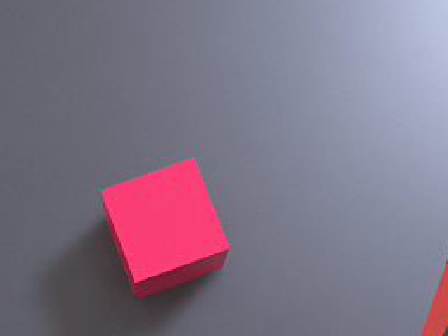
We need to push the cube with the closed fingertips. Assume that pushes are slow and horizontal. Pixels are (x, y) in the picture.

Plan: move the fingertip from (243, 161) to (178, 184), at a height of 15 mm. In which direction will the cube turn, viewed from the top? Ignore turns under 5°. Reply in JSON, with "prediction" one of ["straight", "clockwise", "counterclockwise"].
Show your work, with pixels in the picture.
In the picture, it goes mostly left.
The center of mass is at (163, 230).
The push's line passes above the center of mass.
Pushing left, above the center of mass, turns it counterclockwise.
Answer: {"prediction": "counterclockwise"}
